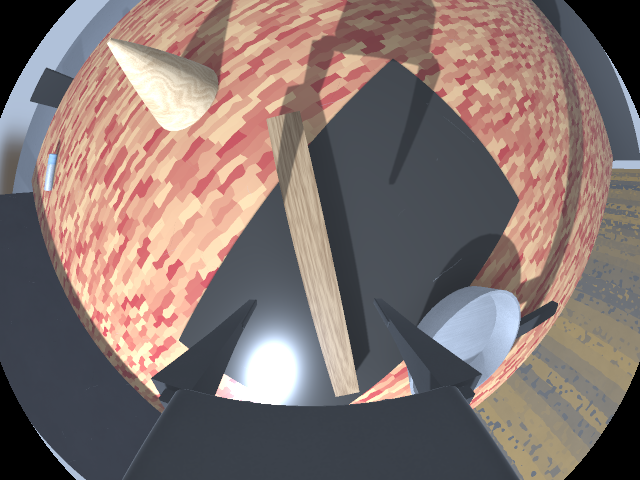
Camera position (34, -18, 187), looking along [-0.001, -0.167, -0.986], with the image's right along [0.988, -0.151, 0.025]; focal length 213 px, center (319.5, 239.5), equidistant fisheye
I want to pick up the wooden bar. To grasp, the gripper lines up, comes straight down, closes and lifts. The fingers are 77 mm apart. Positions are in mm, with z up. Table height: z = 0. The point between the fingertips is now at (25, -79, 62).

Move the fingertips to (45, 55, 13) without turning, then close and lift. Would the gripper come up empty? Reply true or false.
true
